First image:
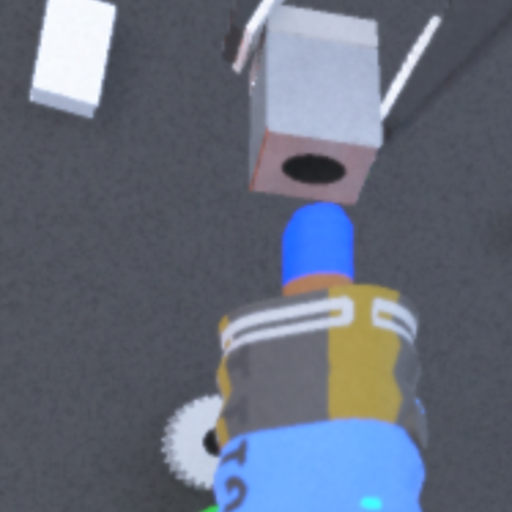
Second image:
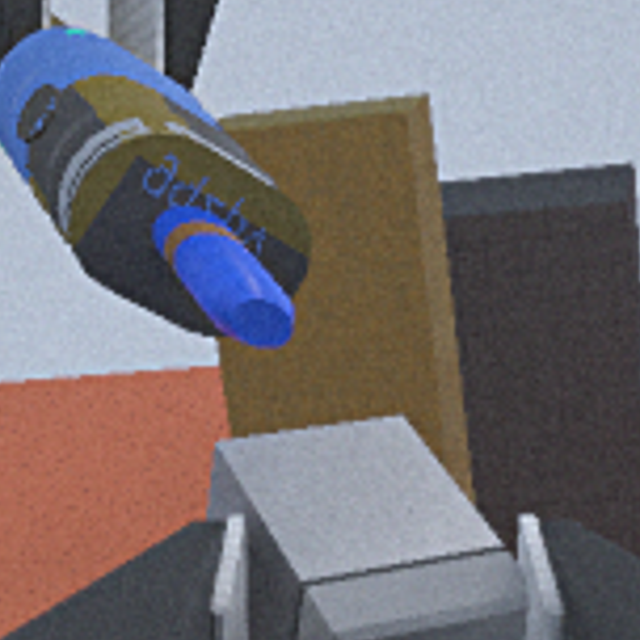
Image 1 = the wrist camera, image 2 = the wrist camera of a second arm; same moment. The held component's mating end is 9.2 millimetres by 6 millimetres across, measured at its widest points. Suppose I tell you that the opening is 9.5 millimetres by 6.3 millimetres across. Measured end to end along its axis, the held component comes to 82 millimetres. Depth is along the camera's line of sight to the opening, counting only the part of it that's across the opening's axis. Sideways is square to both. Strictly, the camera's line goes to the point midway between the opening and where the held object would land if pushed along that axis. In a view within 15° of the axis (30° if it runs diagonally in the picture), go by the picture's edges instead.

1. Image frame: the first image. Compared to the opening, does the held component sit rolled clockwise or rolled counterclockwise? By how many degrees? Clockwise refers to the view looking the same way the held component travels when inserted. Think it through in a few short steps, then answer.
Across its tip, its midline runs from (294, 219) to (340, 209)
Matched to the opening, that would run from (294, 210) to (341, 217)
So it's rolled about 33° counterclockwise
Answer: counterclockwise, 33°
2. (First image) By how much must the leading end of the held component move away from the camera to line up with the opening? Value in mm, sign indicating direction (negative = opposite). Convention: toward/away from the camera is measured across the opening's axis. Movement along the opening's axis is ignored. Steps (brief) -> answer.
The first image: tip at (317, 214), opening at (313, 169)
The second image: tip at (262, 323), opening at (298, 491)
Let g be the gap along the axis, d the offset away from the first image's camera, and s the offset to the right in the first image
s ≈ 0.4 mm
In the first image it looks 5.6 mm out along the axis: 0.76 g + 0.65 d = 5.6
In the second image it looks 13.7 mm out along the axis: 0.7 g - 0.48 d + 0.52 s = 13.7
Solving: g = 14.0 mm, d = -7.7 mm
Answer: 7.7
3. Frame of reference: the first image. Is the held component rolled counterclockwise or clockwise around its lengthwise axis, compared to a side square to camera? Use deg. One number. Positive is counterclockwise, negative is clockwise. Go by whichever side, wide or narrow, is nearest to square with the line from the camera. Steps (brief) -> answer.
Across its tip, its midline runs from (294, 219) to (340, 209)
Square to the camera, that would run from (293, 214) to (342, 214)
So it's rolled about 19° counterclockwise
Answer: 19
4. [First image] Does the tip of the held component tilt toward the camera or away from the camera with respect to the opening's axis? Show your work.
Tip at (317, 214)
30 mm back along its center line: (317, 421)
If it were straight, that would be at (321, 415)
The difference has a component of 6.5 px away from the camera
At about 3.91 px/mm, that's 6.5 / 3.91 = 1.7 mm
Its tail end leans asin(1.7 / 30) = 3° that way, so its tip points toward the camera
Answer: toward
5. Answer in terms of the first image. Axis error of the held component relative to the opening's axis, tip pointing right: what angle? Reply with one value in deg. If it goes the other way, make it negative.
1
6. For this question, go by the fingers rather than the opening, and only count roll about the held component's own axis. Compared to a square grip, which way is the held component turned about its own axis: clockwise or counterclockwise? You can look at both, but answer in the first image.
counterclockwise
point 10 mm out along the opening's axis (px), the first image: (314, 226)
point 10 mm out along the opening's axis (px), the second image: (254, 423)
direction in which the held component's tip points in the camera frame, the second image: [0.42, 0.53, -0.74]
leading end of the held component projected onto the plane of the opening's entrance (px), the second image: (326, 413)
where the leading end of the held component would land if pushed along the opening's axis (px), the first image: (316, 131)
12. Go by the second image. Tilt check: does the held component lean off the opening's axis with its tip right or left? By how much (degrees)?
right, 2°
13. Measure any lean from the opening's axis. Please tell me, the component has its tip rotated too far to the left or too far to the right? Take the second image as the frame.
Too far to the right.
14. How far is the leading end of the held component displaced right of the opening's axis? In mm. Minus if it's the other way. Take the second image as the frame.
5.4
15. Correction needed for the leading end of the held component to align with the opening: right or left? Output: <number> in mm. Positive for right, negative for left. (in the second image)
-5.4
